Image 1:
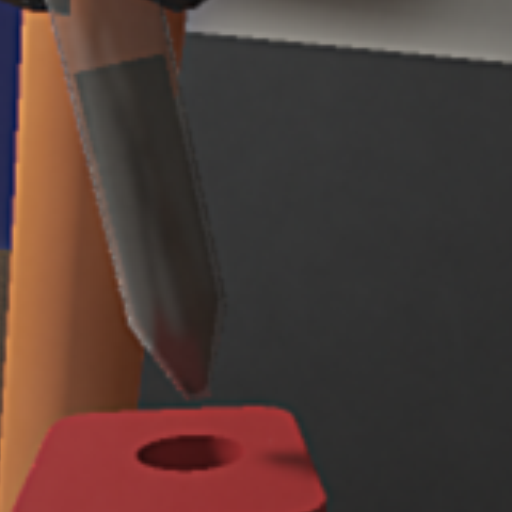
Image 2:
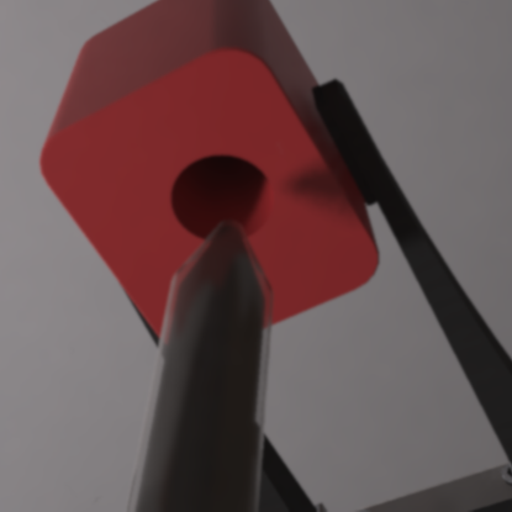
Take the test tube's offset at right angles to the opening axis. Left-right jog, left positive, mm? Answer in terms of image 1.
1.2 mm

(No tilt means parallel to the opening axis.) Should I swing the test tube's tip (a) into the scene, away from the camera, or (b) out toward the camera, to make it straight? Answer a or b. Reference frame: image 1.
b

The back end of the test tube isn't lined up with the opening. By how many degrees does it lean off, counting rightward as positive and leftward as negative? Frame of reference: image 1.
-10.5°
